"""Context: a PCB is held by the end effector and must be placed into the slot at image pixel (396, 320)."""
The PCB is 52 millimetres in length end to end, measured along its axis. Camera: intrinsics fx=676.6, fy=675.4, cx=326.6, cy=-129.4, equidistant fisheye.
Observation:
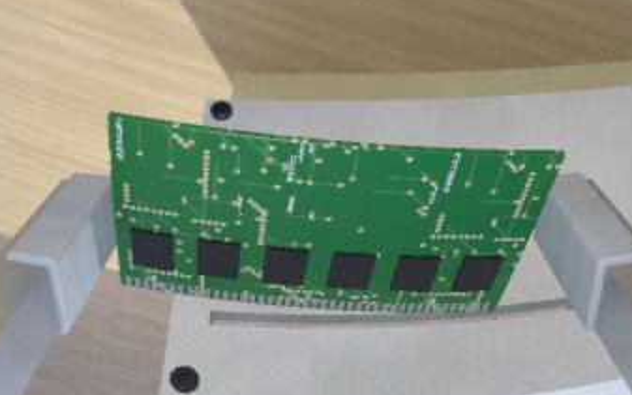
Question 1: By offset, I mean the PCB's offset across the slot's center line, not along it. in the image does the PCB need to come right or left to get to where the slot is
right
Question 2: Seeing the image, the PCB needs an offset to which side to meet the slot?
The right
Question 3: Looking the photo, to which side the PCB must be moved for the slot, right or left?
Right
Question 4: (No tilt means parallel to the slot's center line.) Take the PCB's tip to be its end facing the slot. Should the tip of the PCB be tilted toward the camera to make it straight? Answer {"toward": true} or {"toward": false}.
{"toward": false}
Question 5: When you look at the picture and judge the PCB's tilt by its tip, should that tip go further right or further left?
The tip should go further right.
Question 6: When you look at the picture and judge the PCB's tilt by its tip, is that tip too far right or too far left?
The tip is too far left.
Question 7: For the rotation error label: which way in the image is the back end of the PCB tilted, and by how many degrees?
Right, 6.3°
